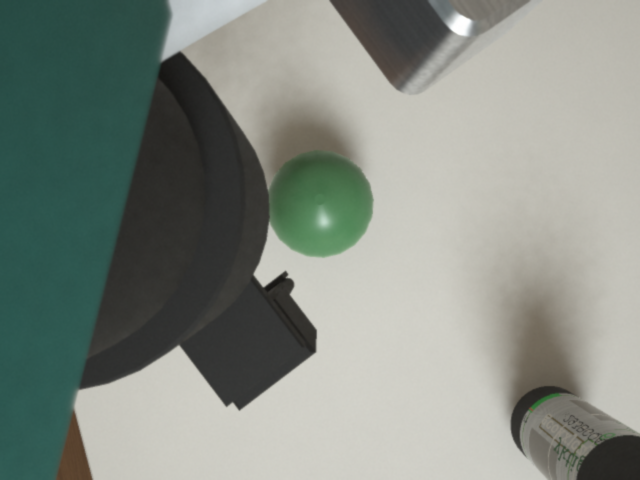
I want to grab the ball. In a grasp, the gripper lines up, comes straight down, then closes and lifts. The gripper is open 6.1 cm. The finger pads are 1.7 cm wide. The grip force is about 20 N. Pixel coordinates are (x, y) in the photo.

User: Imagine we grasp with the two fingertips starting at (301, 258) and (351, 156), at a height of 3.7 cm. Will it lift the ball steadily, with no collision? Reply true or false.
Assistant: true
